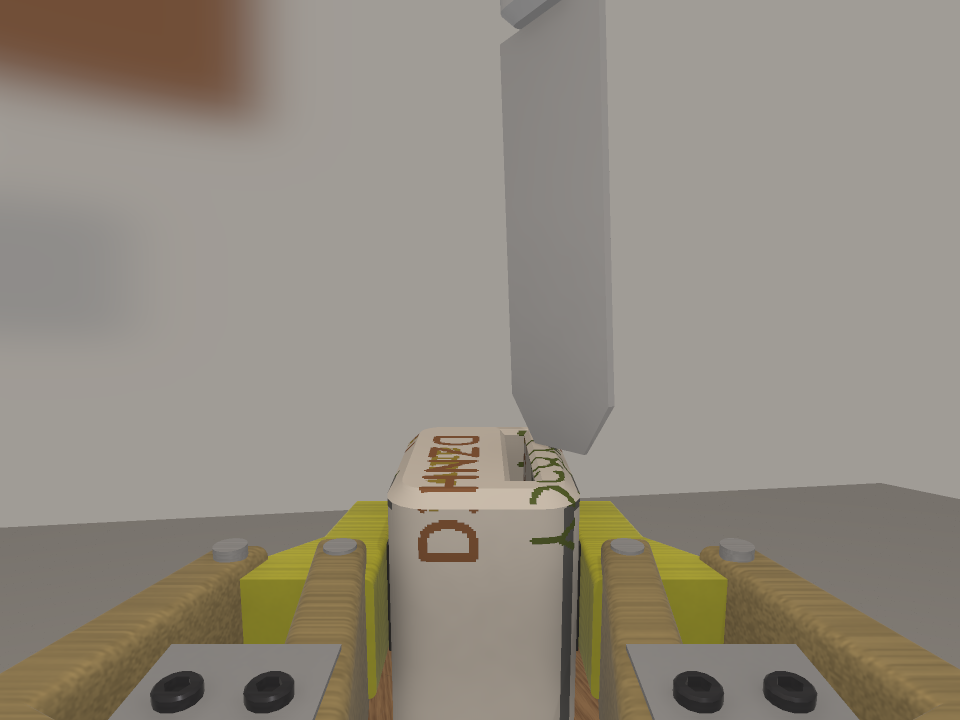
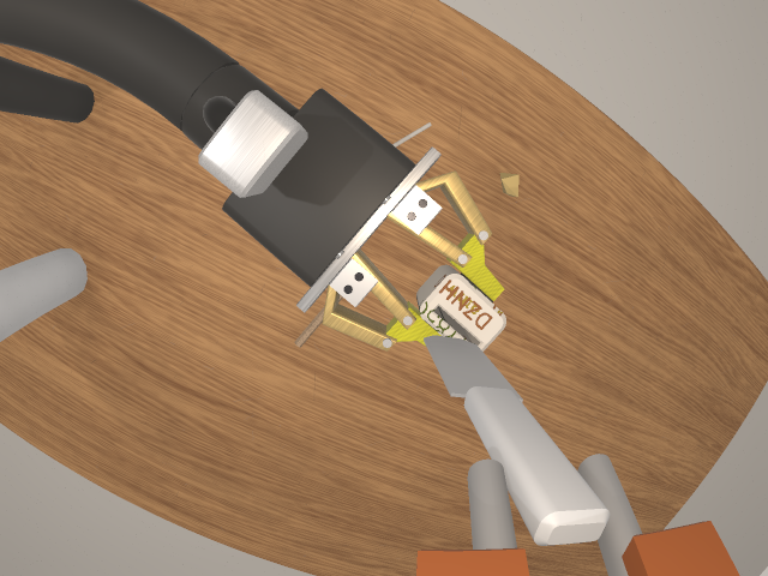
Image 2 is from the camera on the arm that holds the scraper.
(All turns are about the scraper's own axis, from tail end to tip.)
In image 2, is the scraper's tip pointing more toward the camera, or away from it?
Away
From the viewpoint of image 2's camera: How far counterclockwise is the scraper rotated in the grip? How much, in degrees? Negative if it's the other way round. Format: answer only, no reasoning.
-9
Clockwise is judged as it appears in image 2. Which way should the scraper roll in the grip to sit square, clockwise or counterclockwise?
Counterclockwise
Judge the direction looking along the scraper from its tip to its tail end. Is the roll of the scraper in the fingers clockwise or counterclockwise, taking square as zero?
Counterclockwise
